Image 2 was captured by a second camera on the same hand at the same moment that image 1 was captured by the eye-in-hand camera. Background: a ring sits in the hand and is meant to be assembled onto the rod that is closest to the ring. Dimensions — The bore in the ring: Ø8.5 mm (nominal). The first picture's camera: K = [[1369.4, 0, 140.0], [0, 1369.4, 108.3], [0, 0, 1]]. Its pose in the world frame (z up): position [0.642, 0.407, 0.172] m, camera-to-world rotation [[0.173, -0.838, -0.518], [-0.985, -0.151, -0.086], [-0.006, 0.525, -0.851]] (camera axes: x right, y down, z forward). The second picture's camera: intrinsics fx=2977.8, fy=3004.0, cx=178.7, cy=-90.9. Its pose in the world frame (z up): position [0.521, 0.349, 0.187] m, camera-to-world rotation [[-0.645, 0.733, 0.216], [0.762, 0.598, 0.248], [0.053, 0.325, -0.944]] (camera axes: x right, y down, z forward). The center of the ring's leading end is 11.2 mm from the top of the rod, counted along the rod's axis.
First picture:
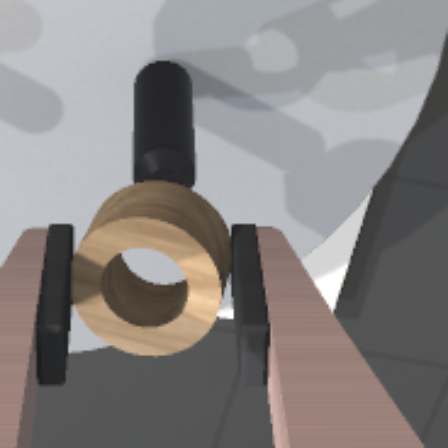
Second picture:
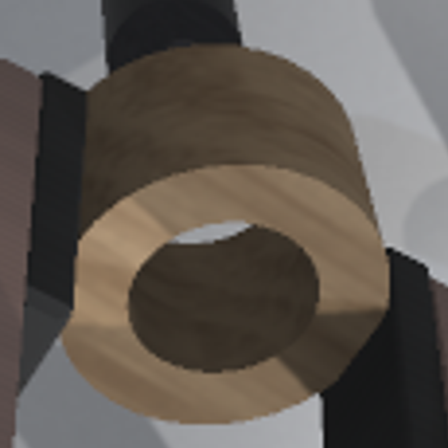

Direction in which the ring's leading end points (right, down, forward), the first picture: [0.19, -0.35, 0.92]
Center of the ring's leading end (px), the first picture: (160, 246)
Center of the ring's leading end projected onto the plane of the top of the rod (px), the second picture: (185, 79)
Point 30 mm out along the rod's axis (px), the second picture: (216, 359)
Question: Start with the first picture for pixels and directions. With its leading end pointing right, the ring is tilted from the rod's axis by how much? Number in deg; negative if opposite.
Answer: 10
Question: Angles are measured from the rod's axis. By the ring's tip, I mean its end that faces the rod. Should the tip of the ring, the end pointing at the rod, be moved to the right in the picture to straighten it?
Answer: No
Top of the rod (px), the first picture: (164, 183)
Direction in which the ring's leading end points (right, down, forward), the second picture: [-0.12, -0.55, 0.83]
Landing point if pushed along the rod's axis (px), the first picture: (160, 183)
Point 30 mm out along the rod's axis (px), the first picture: (167, 375)
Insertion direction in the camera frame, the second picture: [-0.05, -0.32, 0.94]
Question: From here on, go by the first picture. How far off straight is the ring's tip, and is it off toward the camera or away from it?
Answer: 11°, away from the camera
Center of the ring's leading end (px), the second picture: (199, 171)
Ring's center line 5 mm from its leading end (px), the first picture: (151, 269)
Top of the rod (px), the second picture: (177, 75)
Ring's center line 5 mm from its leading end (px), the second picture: (212, 241)
